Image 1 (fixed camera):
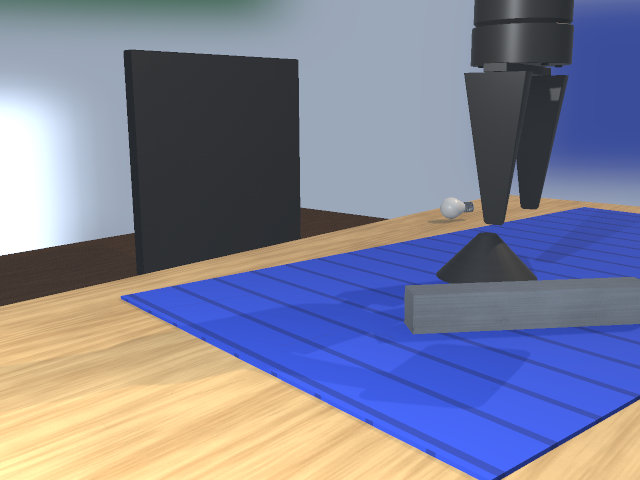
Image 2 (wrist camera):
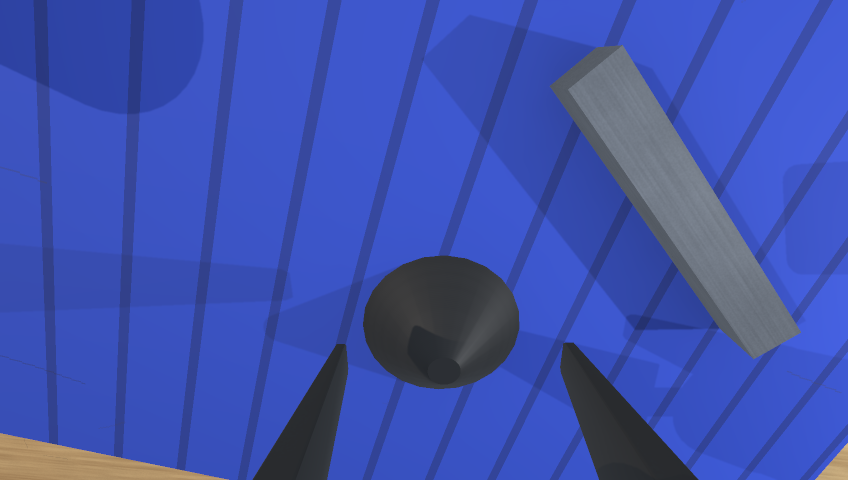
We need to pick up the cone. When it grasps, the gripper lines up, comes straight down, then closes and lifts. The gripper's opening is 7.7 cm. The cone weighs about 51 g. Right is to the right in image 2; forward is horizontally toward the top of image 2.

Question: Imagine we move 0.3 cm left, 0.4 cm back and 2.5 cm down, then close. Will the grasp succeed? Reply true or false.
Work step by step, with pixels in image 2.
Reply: Open fingertips: (349, 327) and (534, 325)
Their height above the table: 2.3 cm
Way in: clear.
The fingers overlap it by 0.7 cm from their tips.
They meet a corner or a slope.
That's too steep for friction to hold.
Answer: false

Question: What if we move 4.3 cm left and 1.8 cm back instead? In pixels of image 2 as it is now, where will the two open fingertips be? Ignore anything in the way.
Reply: (235, 397) and (440, 396)

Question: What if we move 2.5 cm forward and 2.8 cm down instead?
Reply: (354, 261) and (548, 260)
